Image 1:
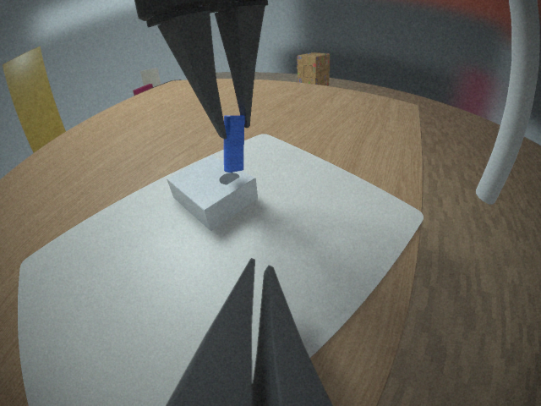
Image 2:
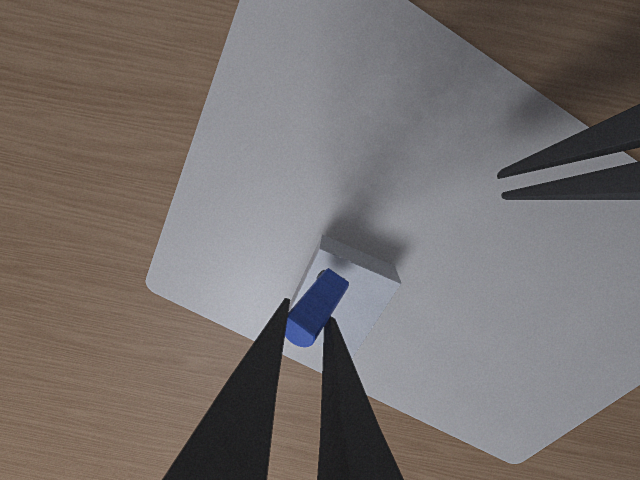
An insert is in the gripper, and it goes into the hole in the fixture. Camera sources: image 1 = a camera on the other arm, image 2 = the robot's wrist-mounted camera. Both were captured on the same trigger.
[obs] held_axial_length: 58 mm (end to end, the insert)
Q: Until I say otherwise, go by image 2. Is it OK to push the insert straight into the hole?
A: Not yet. Tilt the insert's rear end 20 deg right and 2 deg closer to the camera, pivoting on its tip. Turn it 4 deg counterclockwise, as seen from its rear end. Shift the insert 3.4 mm left and 9.9 mm farther from the camera. Then slide it straight in.
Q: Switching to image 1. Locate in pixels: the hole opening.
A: (229, 178)
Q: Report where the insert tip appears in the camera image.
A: (233, 170)
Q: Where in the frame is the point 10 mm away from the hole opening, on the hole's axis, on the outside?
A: (228, 171)
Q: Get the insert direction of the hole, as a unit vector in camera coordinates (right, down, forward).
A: [0.05, 0.75, 0.65]
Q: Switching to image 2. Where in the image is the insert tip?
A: (335, 280)
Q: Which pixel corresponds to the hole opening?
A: (330, 281)
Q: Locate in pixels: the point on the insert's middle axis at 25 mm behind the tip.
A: (321, 298)
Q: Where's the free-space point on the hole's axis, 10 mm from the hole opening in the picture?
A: (330, 288)
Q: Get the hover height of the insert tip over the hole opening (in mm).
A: 14.6
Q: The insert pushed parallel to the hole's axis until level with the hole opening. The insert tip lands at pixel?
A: (335, 270)
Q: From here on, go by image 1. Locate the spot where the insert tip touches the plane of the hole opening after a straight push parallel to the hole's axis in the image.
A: (235, 181)
